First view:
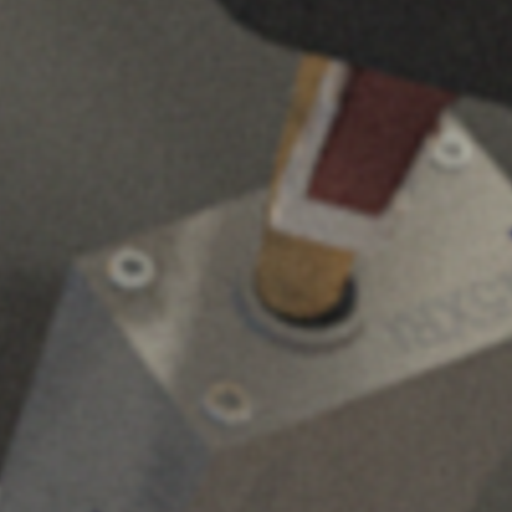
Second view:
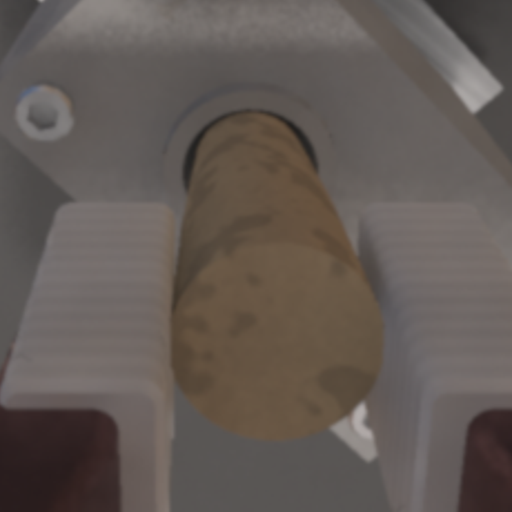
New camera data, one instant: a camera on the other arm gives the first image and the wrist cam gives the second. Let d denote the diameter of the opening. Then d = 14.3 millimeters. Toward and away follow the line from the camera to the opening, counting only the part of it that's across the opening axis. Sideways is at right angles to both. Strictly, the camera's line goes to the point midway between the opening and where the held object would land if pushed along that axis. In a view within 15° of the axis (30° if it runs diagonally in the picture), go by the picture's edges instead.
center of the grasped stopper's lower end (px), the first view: [297, 282]
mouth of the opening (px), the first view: [305, 288]
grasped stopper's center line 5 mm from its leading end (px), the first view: [304, 258]
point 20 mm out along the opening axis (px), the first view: [352, 189]
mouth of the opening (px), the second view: [250, 173]
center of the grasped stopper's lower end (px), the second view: [249, 164]
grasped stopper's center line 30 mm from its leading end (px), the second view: [269, 294]
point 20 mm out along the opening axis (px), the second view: [262, 271]
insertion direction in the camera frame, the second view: [0.00, -0.33, 0.94]
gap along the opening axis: 0.7 mm
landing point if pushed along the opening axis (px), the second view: [249, 161]
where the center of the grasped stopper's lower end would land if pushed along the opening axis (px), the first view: [295, 286]

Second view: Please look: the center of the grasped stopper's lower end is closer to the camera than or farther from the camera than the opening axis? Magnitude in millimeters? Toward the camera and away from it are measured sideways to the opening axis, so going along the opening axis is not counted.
closer, 1.3 mm

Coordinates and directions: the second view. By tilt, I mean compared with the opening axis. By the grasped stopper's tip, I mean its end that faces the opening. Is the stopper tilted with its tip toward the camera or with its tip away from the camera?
It's tilted 6° with its tip away from the camera.

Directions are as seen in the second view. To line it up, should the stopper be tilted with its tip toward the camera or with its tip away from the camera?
Tilt it 6° with its tip toward the camera.
